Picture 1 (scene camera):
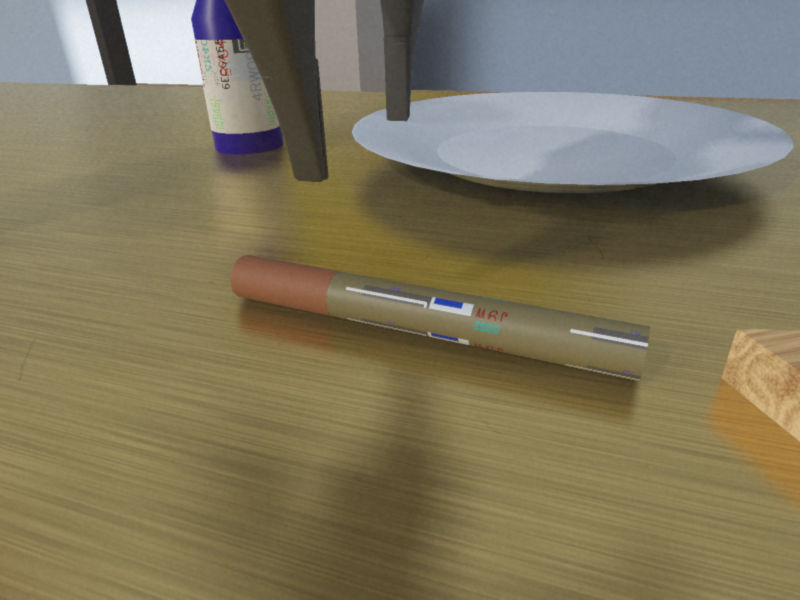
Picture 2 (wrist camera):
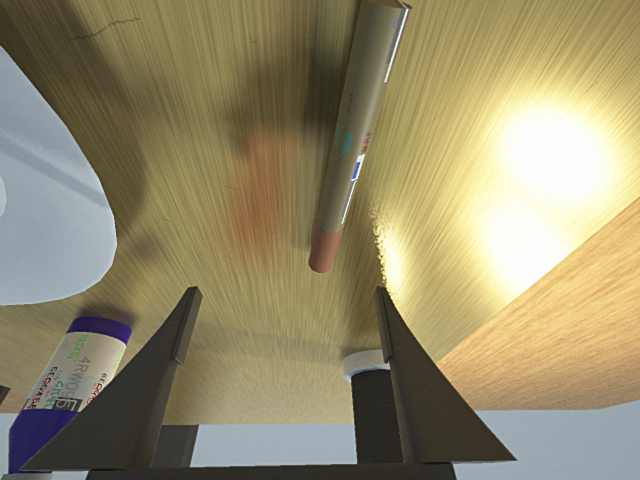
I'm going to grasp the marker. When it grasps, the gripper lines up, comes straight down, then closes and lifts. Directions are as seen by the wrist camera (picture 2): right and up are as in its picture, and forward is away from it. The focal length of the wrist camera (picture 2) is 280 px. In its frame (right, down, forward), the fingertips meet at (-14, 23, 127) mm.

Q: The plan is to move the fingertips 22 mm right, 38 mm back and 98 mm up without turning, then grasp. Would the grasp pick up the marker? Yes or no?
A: Yes
